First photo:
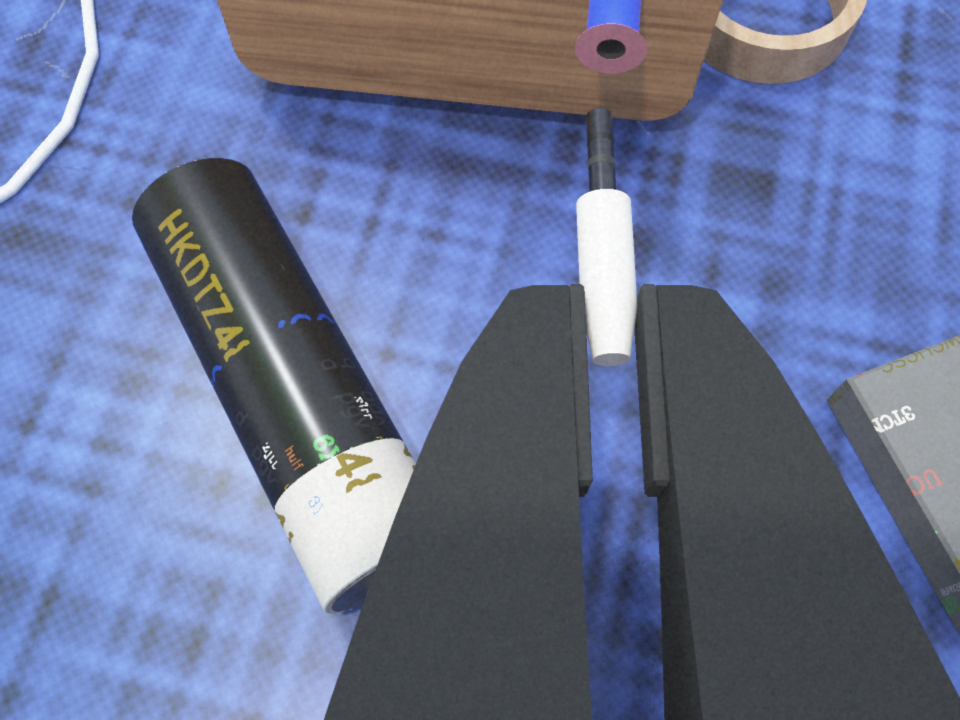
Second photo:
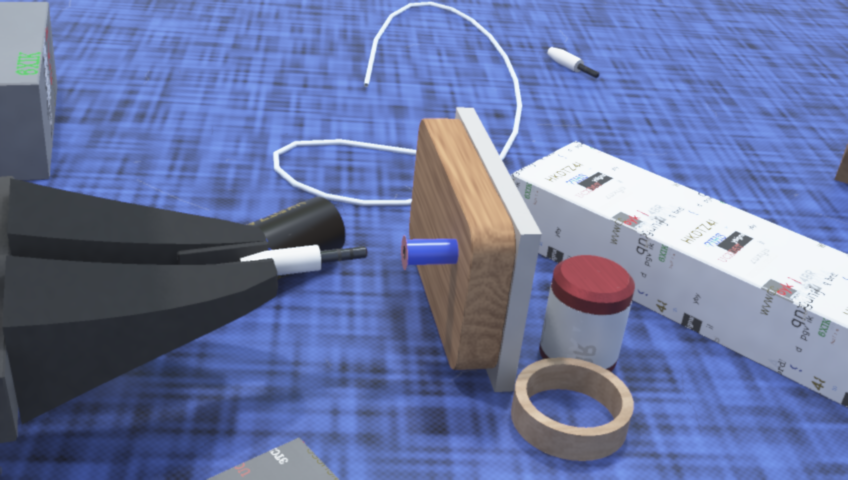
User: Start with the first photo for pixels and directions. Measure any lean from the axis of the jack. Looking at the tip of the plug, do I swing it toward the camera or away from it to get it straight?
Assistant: Away
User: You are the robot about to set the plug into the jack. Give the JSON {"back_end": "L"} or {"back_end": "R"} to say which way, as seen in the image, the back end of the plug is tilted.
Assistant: {"back_end": "R"}
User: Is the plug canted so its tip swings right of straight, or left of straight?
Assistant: Left
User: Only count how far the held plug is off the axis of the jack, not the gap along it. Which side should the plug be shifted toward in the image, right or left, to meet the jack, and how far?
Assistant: Right, 1 mm
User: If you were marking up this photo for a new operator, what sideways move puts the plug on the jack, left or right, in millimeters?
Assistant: Right, 1 mm
